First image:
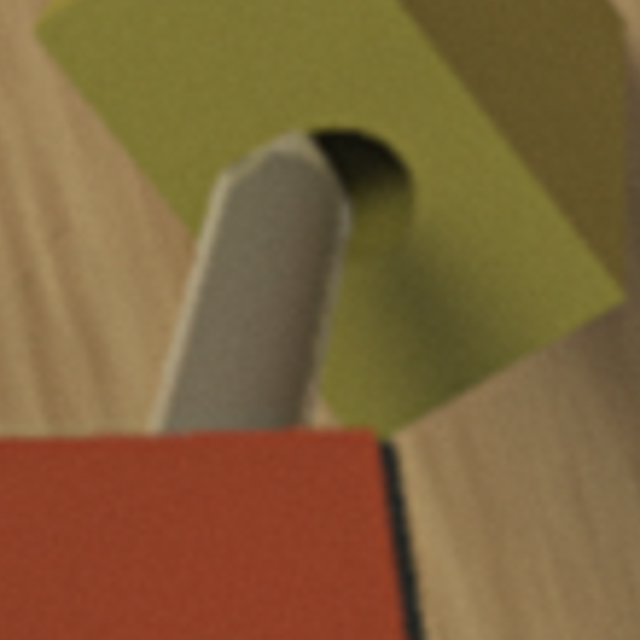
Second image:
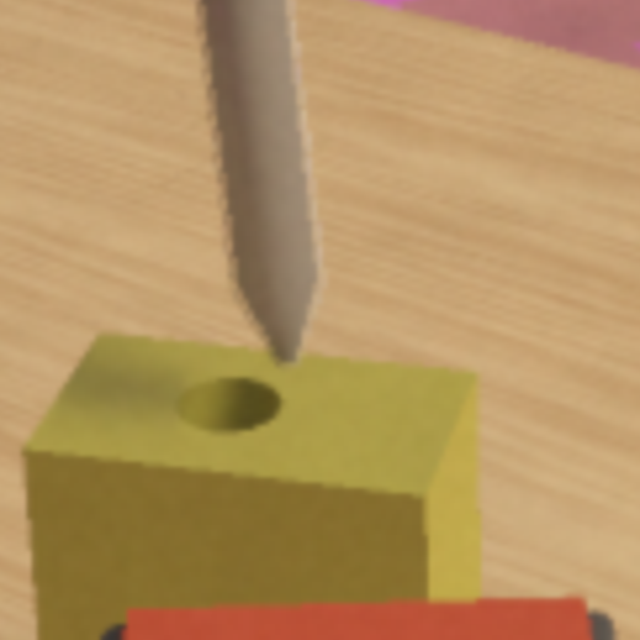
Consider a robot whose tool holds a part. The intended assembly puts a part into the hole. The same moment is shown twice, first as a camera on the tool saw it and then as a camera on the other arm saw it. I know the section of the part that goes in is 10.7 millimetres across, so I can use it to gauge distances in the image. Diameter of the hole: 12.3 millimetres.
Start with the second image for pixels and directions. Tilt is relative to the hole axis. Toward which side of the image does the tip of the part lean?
Right
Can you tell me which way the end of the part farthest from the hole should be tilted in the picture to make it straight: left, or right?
Right
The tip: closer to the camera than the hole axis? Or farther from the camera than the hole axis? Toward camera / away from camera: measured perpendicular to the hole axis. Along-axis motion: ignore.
Closer
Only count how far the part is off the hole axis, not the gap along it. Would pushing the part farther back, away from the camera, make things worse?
No
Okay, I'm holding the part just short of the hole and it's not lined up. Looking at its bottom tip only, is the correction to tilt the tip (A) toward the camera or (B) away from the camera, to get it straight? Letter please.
B
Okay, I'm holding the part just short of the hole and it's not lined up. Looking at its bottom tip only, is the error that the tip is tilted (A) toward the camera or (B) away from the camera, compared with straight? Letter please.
A
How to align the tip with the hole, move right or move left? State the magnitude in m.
Left, 0.007 m
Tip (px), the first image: (296, 146)
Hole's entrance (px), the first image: (343, 194)
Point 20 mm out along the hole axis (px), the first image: (316, 308)
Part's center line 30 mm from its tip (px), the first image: (244, 372)
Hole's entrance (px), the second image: (229, 404)
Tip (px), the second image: (287, 364)
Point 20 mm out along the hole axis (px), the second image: (221, 252)
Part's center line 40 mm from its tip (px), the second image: (247, 32)
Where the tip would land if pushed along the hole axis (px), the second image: (290, 421)
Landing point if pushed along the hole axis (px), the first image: (307, 108)
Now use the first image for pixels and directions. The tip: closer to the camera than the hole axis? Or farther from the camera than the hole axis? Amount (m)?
Closer, 0.007 m
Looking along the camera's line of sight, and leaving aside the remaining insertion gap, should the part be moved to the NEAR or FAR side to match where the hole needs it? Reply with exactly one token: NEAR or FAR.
FAR
